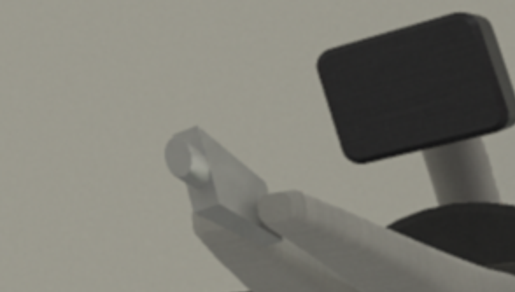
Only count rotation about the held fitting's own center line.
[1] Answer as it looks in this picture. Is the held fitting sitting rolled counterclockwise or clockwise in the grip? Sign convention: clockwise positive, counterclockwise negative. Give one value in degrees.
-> -10
